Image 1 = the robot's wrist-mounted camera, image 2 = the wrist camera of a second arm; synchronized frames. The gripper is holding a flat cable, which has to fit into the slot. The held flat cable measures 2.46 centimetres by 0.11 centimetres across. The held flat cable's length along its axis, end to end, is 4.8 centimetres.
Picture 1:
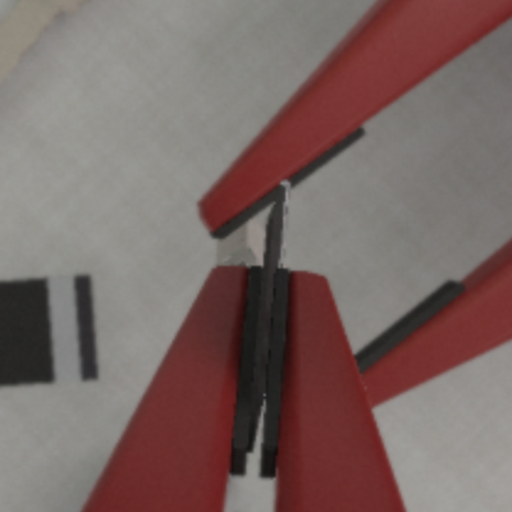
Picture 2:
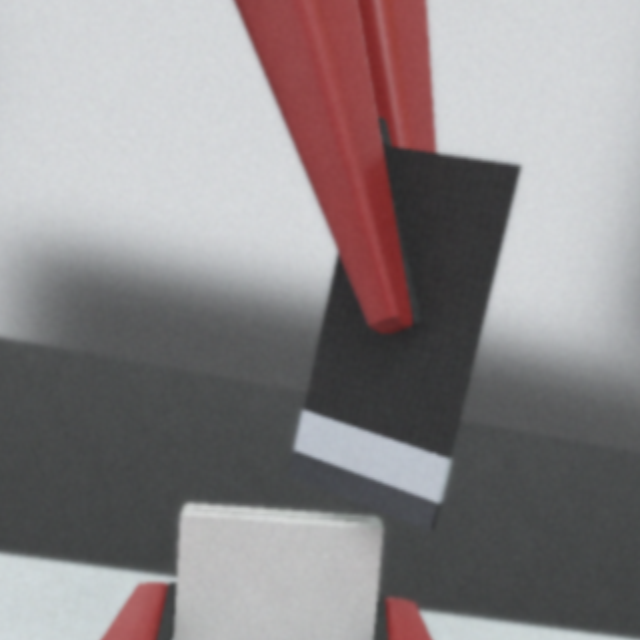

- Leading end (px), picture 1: (279, 264)
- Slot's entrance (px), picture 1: (285, 335)
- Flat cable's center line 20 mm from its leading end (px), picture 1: (272, 289)
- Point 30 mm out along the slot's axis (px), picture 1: (291, 415)
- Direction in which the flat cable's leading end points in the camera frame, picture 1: [0.03, 0.00, 1.00]
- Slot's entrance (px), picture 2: (282, 514)
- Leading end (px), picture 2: (358, 501)
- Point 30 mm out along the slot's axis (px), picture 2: (297, 308)
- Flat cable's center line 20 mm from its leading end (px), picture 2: (389, 362)
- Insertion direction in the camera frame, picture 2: [-0.07, 0.98, 0.18]
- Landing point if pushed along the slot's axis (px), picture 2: (355, 529)
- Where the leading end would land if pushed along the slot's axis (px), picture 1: (278, 257)
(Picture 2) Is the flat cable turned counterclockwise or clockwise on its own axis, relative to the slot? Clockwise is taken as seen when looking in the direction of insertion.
Clockwise
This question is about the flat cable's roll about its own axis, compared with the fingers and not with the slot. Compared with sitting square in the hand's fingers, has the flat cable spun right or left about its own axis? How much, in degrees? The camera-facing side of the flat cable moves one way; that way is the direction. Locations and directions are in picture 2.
0 degrees
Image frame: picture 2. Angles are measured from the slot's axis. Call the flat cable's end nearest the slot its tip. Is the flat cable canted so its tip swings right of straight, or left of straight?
Left
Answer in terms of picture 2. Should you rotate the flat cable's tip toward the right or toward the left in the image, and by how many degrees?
Toward the right, 8°
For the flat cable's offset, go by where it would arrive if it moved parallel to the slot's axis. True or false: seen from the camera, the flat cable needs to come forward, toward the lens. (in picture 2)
False
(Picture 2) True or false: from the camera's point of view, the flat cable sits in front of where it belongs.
True
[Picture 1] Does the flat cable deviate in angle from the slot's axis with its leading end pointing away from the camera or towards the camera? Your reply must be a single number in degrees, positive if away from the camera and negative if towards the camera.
7
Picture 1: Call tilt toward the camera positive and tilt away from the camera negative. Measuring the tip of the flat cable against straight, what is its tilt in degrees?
-7°
